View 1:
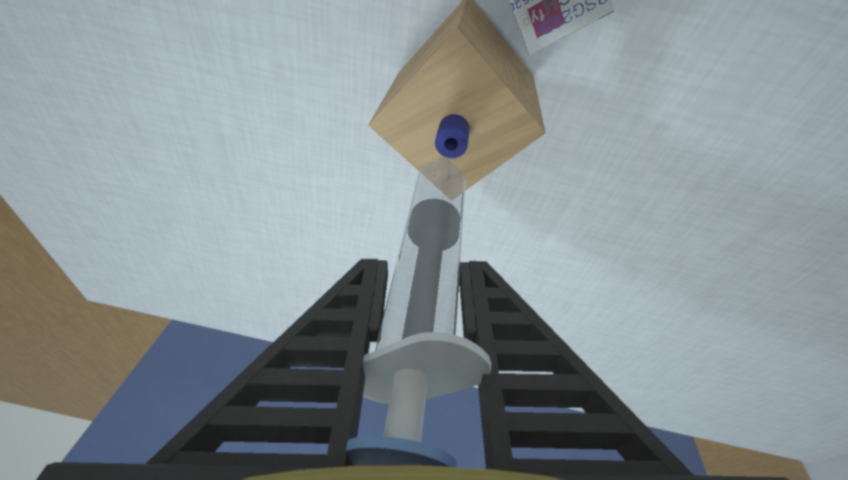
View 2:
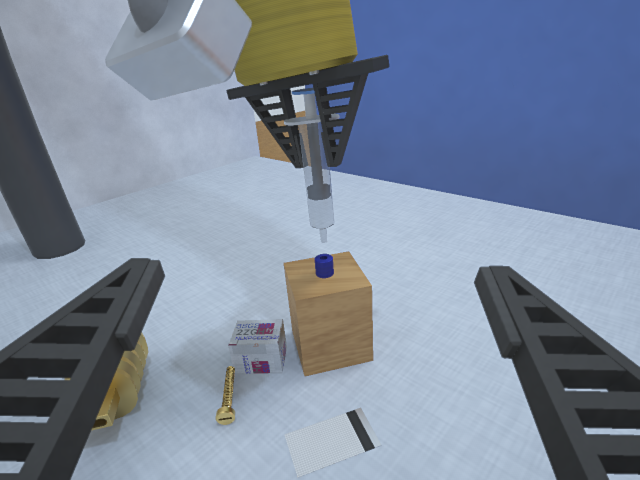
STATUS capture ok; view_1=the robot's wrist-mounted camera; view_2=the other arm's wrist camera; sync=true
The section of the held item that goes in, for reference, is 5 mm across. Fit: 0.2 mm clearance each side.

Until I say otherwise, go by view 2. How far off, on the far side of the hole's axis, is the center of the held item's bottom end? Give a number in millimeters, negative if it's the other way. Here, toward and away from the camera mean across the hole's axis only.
-0.7

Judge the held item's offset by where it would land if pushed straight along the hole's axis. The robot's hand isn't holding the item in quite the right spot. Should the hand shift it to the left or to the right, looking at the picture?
It should shift it to the left.

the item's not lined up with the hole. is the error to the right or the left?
to the right

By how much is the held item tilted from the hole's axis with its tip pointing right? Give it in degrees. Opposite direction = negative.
1

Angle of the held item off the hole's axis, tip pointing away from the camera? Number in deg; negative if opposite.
-1

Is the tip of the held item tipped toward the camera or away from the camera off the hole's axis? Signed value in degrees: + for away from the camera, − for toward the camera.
-1

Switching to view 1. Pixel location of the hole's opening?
(451, 144)

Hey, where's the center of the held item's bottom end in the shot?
(444, 161)

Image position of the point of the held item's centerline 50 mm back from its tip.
(427, 269)

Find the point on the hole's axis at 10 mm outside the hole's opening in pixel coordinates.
(448, 158)

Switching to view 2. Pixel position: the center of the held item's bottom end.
(324, 241)

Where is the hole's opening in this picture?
(323, 257)

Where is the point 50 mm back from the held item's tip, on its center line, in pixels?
(316, 165)

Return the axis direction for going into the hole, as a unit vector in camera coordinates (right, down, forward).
[0.07, 0.89, 0.44]

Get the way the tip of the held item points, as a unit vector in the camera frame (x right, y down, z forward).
[0.10, 0.90, 0.43]

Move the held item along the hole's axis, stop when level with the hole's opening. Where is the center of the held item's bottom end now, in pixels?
(325, 258)

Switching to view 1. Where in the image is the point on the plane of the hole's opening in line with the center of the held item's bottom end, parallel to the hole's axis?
(447, 144)
